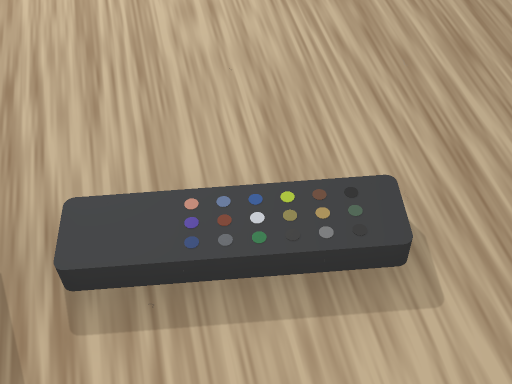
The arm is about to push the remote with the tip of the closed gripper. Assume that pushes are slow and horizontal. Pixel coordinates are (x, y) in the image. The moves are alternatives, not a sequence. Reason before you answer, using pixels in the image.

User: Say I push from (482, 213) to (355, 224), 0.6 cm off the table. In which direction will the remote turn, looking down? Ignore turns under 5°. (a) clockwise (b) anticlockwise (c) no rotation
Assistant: Center of mass: (233, 231)
The line of the push goes through the center of mass.
That leaves almost no lever to turn it.
Answer: c

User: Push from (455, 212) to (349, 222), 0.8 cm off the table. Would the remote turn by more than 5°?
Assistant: Center of mass: (233, 231)
Looking along the push, its line passes 0.1 cm left of the center of mass.
That leaves almost no lever to turn it.
Answer: No
